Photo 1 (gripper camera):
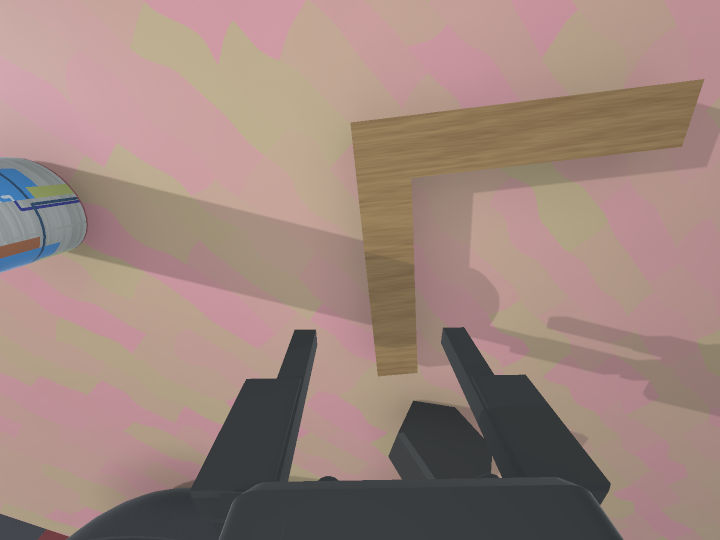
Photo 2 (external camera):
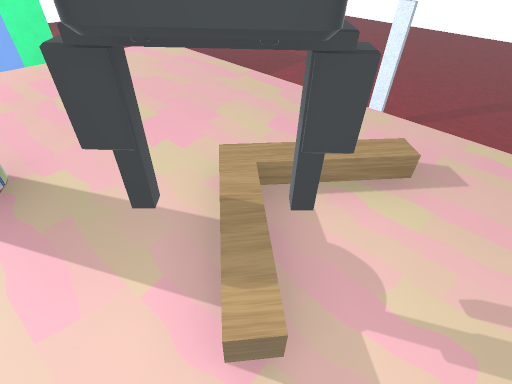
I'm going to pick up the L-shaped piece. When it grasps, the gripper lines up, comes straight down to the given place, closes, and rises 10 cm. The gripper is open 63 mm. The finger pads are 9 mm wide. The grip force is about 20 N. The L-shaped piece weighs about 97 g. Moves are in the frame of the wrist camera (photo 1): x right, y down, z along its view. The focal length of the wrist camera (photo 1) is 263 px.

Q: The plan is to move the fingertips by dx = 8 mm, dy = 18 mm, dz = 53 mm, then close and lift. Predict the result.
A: It's held firmly, and lifts cleanly.

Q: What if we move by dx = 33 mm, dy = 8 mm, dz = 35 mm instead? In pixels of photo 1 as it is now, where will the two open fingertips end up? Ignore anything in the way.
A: [377, 333] and [475, 332]

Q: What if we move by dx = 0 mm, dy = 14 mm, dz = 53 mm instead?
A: [329, 336] and [418, 335]

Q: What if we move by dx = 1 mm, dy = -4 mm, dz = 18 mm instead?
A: [324, 321] and [433, 320]
